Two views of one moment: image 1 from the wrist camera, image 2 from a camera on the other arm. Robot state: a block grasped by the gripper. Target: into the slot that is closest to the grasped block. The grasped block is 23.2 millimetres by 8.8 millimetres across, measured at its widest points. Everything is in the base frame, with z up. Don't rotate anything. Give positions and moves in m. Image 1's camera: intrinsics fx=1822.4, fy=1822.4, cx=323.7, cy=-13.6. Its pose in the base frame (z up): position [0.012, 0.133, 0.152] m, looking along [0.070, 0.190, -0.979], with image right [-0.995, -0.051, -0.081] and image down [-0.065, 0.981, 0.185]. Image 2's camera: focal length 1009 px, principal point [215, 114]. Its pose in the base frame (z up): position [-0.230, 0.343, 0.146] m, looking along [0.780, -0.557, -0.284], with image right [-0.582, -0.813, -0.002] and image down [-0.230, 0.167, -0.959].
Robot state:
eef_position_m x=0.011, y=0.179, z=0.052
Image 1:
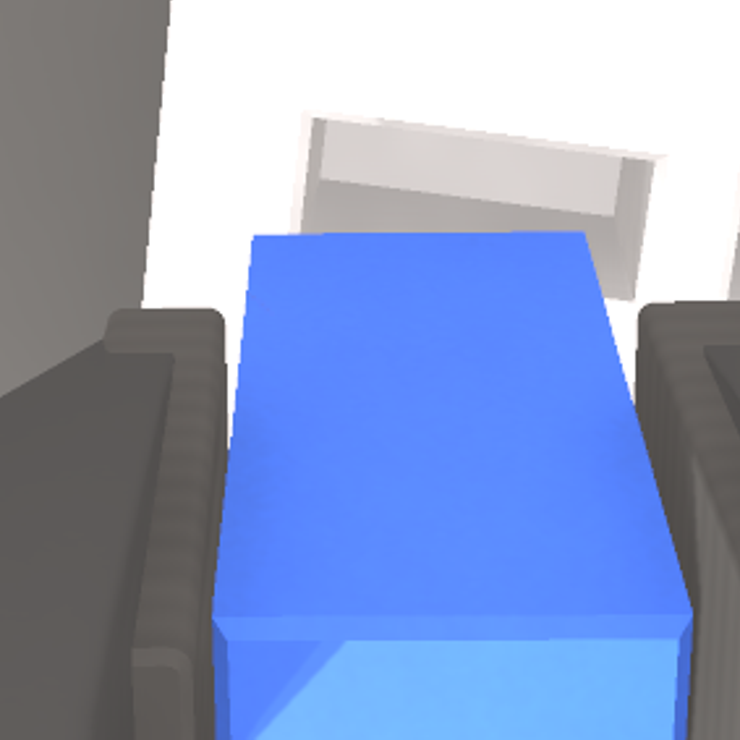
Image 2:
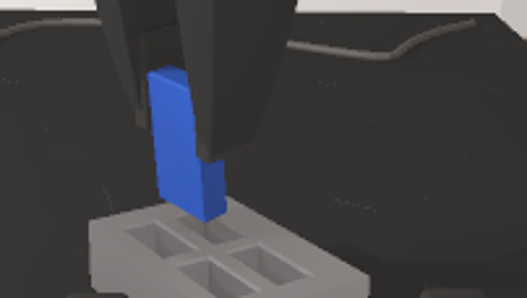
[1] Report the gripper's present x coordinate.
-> 0.011 m
